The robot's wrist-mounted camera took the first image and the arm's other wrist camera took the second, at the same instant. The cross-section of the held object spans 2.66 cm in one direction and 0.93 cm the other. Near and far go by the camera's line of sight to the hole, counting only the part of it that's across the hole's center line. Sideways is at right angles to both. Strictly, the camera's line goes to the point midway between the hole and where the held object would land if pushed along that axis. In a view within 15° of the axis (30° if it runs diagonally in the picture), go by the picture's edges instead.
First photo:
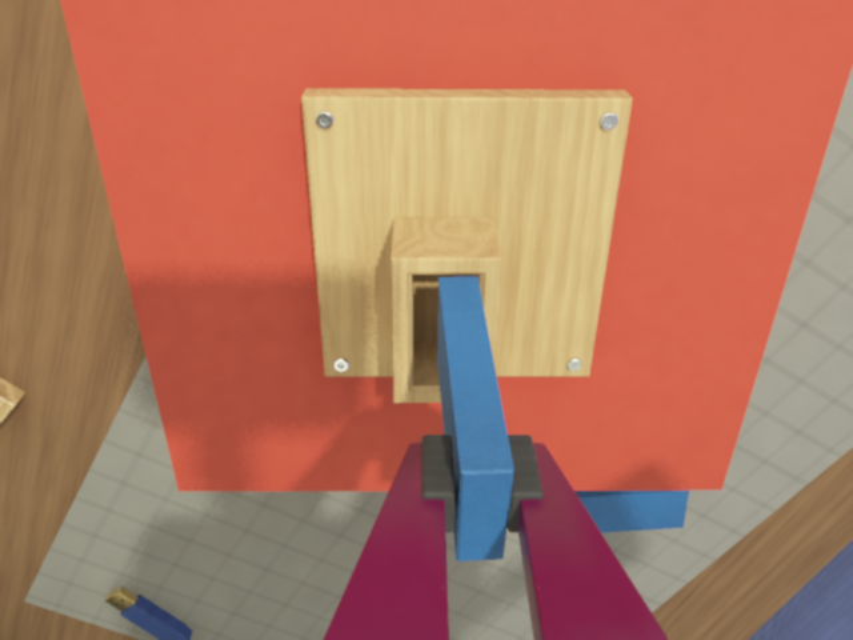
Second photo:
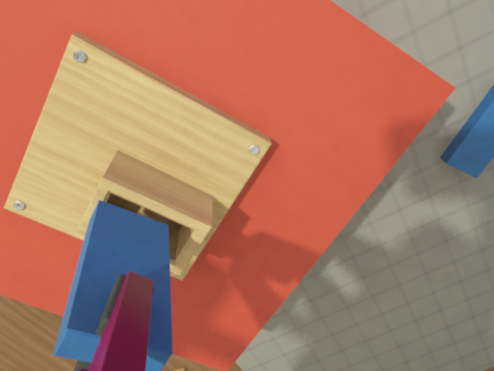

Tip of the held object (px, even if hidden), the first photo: (456, 319)
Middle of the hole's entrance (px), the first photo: (444, 335)
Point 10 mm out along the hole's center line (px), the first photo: (446, 358)
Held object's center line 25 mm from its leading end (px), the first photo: (465, 389)
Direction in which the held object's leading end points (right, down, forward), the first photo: [-0.05, -0.62, 0.79]
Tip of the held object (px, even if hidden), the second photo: (129, 222)
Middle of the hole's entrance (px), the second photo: (144, 230)
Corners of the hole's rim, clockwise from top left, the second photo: (110, 194), (194, 232), (174, 262), (92, 228)
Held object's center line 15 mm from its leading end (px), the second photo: (127, 246)
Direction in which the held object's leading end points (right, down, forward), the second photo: [-0.18, -0.47, 0.86]
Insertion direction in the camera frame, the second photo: [-0.06, -0.46, 0.89]
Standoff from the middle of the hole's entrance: 2.6 mm
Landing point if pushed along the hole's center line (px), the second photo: (131, 218)
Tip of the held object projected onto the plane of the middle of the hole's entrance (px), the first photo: (455, 314)
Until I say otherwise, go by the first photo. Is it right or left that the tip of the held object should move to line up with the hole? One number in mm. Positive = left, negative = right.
3.2
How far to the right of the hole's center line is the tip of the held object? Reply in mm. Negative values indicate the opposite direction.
3.2
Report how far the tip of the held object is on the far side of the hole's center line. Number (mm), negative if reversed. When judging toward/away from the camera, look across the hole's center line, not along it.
-6.2
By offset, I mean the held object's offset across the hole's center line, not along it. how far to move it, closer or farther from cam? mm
farther, 6.2 mm
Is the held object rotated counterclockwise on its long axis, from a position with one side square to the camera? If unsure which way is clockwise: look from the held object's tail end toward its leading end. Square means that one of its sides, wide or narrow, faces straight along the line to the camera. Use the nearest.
No
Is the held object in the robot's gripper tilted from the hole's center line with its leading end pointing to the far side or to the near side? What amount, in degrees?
6.6 degrees to the near side
